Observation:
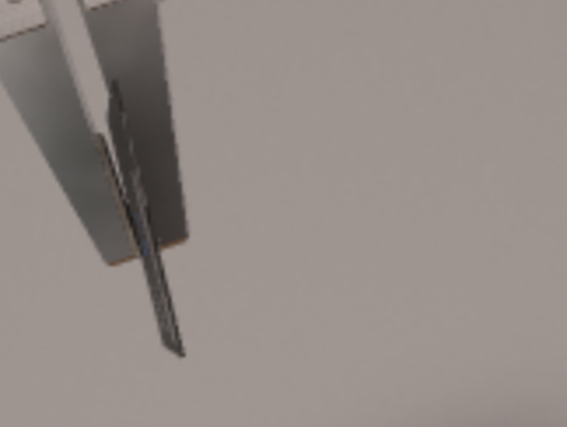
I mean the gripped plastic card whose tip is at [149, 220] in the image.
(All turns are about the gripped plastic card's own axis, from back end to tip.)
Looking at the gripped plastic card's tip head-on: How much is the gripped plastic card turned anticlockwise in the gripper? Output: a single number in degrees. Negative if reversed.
-5
